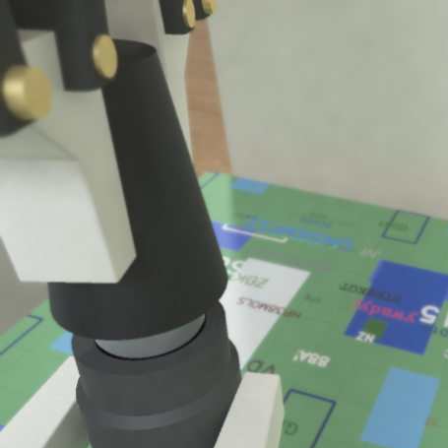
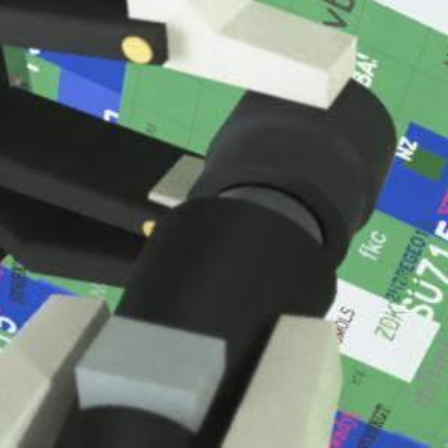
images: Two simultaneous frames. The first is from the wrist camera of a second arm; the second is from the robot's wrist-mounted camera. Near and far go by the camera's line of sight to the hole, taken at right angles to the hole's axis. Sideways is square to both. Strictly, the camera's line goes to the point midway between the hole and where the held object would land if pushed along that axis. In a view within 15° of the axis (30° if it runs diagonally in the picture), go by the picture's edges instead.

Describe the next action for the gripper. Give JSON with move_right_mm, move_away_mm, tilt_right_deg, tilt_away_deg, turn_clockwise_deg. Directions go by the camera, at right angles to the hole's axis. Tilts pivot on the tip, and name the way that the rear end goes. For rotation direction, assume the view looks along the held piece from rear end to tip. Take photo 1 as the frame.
{"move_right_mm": 0.0, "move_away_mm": 0.1, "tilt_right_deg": 0, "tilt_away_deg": 1, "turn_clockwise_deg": 0}
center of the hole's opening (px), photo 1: (152, 325)
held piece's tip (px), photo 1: (151, 324)
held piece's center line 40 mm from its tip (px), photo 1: (106, 108)
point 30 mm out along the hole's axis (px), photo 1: (120, 172)
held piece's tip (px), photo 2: (265, 230)
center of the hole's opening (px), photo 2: (267, 228)
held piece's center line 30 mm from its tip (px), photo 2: (174, 394)
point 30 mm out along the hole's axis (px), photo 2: (180, 391)
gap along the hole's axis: 0 mm
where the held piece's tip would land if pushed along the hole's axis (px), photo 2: (266, 228)
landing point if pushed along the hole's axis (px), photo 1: (152, 325)
